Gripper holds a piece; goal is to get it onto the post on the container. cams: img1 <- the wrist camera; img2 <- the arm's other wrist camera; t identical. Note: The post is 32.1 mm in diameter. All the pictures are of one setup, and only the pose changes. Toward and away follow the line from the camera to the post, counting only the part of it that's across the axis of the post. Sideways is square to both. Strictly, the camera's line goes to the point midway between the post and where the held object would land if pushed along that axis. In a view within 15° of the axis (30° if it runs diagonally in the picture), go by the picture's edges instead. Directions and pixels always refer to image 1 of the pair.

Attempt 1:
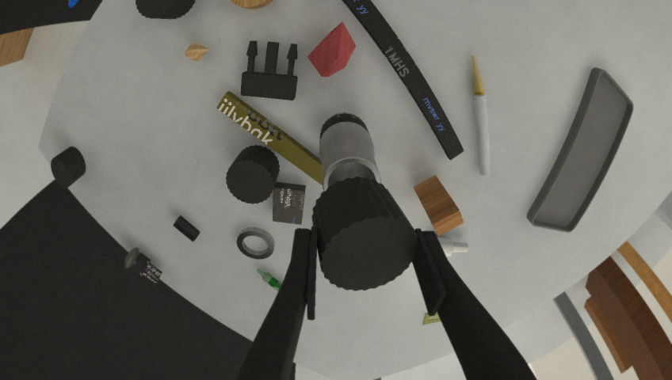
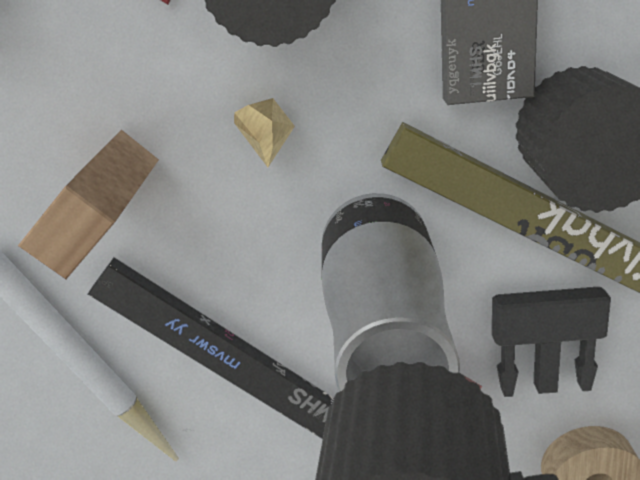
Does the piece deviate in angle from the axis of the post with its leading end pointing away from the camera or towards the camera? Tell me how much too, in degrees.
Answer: 0°

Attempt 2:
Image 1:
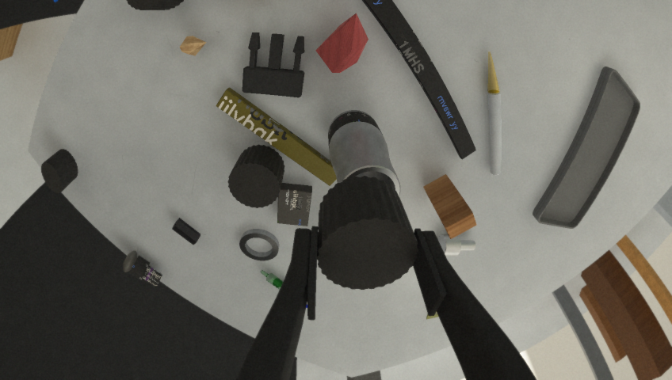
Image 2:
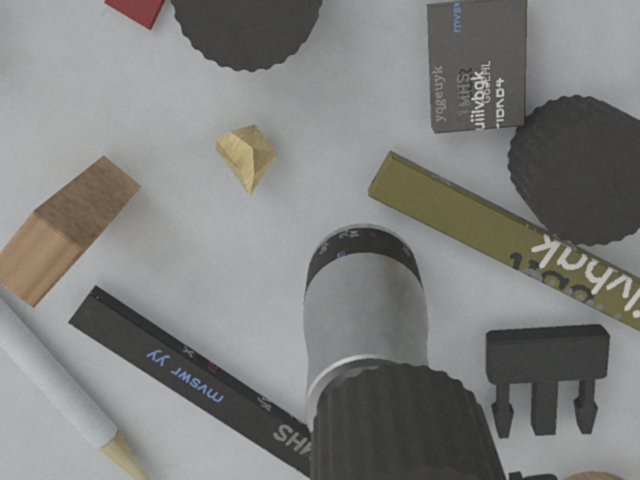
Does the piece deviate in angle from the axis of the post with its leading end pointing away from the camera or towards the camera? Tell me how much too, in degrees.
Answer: away, 3°

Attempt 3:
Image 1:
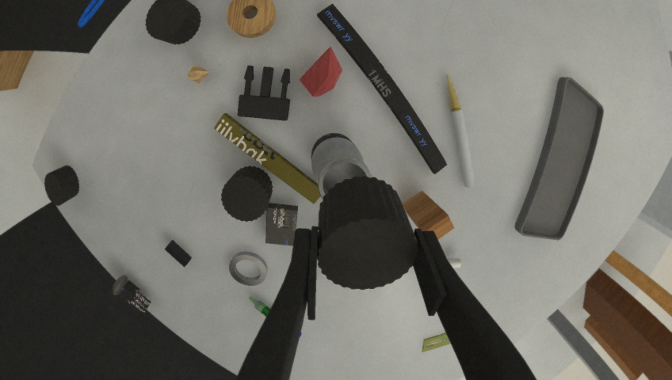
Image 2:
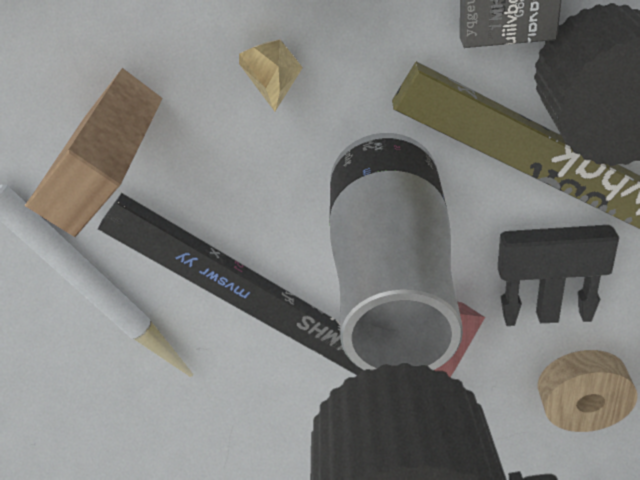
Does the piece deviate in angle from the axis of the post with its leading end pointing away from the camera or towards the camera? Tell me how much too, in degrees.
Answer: towards, 9°

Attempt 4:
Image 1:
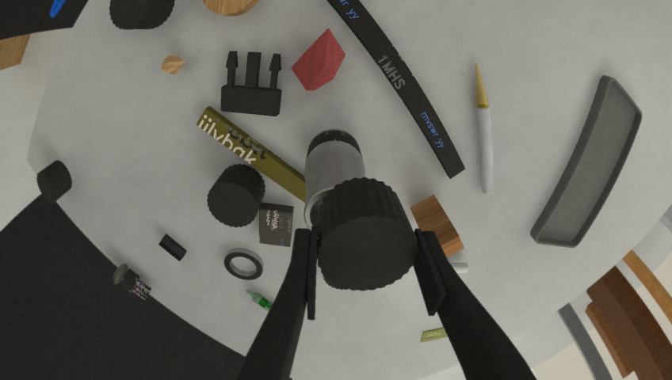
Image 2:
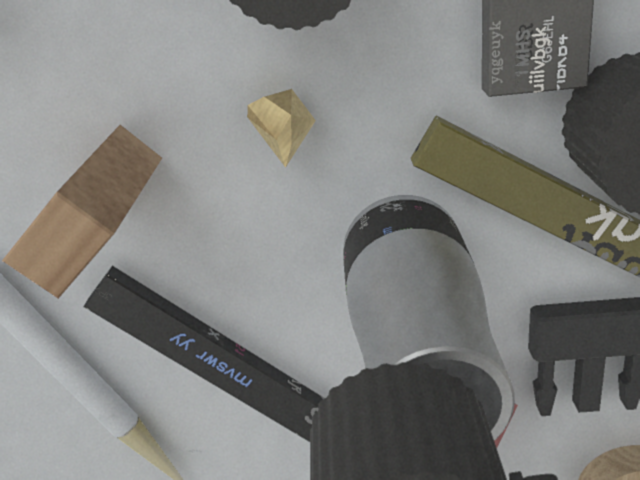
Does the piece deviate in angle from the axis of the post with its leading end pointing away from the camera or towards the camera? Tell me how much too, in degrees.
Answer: away, 2°

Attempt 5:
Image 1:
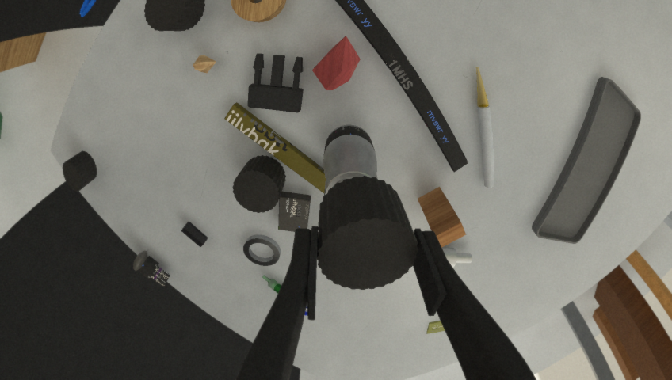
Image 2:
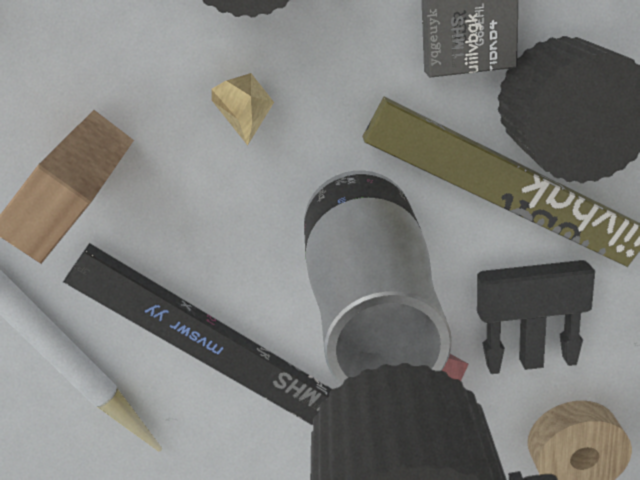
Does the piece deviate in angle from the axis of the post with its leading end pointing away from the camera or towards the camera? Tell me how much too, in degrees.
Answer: towards, 2°

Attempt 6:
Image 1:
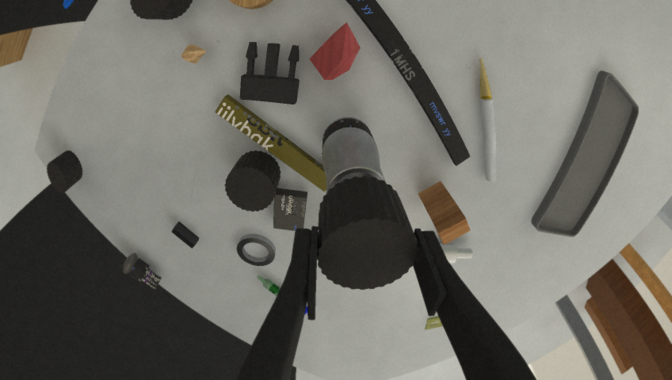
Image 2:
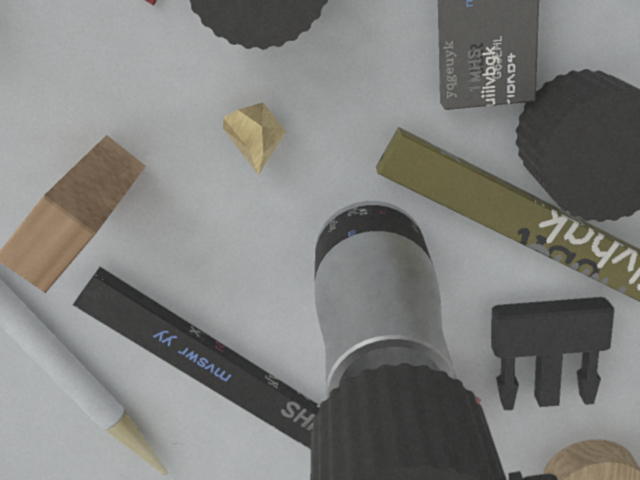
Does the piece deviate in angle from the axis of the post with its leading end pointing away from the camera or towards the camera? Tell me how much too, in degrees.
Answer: 0°
